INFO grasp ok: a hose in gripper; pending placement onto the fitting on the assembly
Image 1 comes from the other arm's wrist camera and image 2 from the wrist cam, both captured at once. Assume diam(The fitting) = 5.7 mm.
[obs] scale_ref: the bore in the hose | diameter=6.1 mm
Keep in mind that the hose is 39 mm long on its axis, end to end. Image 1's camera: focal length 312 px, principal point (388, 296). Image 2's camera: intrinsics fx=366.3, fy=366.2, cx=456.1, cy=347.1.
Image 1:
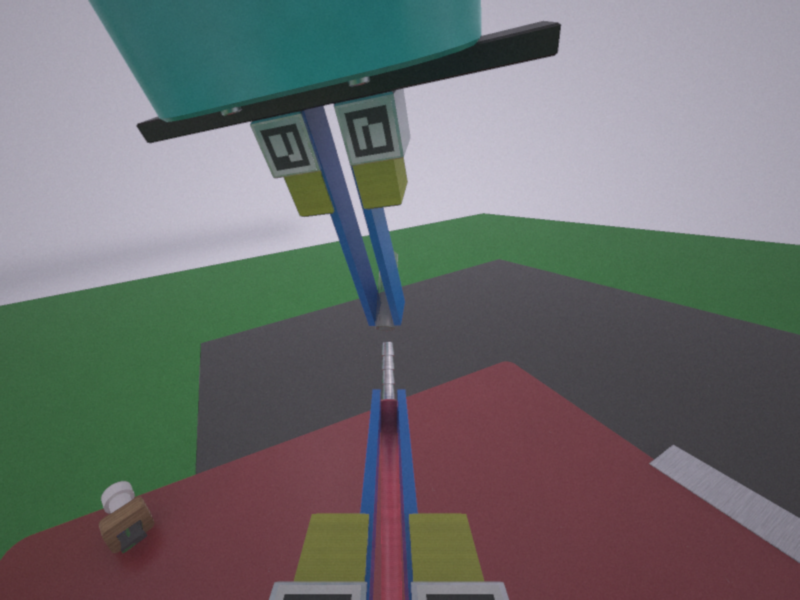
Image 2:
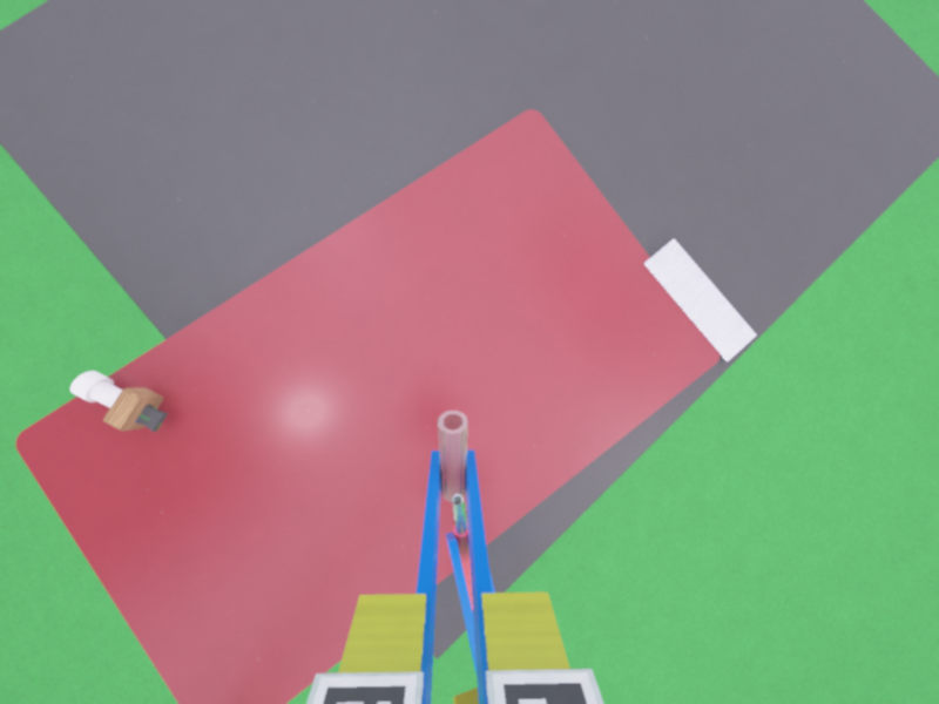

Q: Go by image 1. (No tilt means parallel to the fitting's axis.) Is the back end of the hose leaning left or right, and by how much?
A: Right, 4°
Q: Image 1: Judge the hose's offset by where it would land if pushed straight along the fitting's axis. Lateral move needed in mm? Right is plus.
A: 1.2 mm
